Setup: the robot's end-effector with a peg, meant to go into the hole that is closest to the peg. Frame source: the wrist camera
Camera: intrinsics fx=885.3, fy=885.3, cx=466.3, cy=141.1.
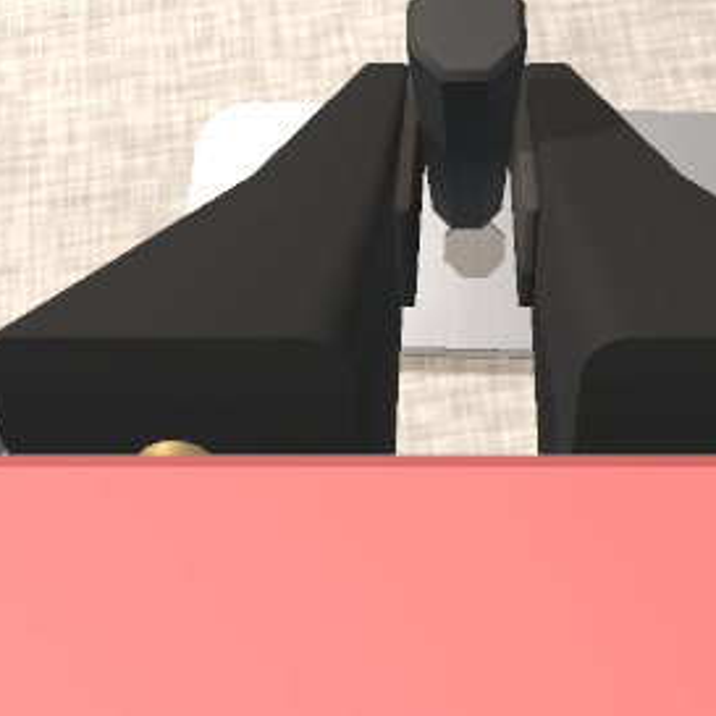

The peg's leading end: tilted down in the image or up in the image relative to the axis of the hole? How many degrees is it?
0°

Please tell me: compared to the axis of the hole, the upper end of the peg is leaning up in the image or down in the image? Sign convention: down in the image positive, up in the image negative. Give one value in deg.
0

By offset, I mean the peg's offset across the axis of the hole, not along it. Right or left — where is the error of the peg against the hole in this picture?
Left
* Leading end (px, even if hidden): [466, 197]
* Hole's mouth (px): [474, 247]
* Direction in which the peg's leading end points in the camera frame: [0.00, 0.31, 0.95]

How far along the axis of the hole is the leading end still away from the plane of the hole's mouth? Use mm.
Unclear from nearly end-on: about 35 to 55 mm. A look from the side would help.
